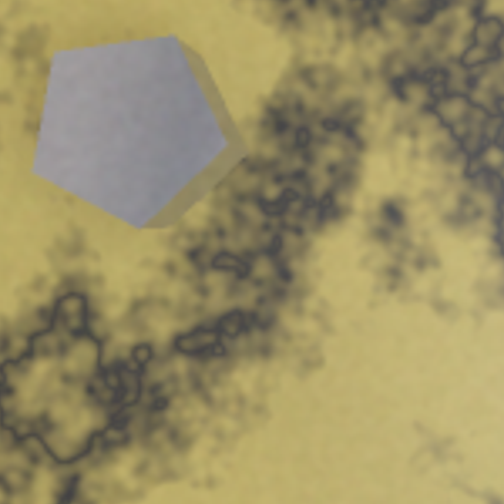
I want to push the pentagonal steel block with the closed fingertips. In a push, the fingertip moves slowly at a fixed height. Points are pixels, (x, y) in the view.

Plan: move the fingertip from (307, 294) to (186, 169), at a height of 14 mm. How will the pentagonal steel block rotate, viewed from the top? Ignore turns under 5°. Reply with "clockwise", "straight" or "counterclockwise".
straight
